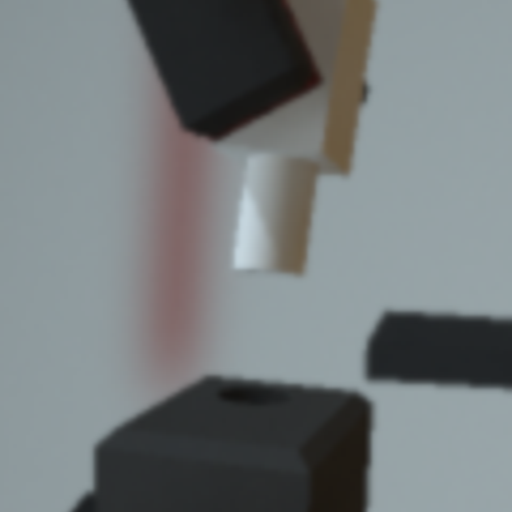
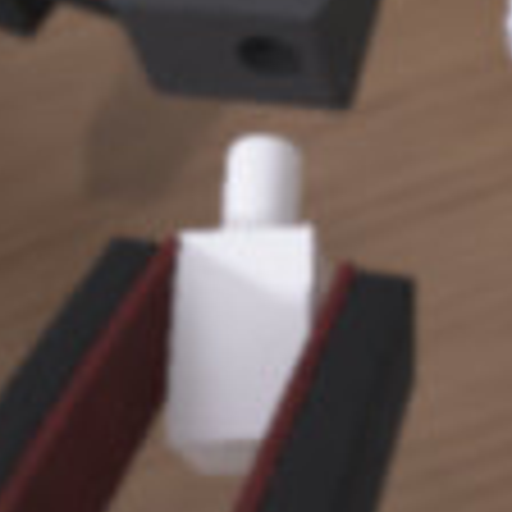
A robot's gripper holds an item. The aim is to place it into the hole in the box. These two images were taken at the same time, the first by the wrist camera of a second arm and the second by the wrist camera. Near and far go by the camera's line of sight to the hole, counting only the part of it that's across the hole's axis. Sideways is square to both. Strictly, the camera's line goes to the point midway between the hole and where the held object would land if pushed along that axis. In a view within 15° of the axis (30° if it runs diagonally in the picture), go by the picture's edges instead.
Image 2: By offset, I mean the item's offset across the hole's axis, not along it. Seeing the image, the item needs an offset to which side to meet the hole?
The left

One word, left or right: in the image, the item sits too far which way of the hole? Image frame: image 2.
right

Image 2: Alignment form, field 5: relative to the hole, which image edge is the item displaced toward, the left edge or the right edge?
Right edge

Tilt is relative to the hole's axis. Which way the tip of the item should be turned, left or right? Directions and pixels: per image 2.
It should be turned to the right.
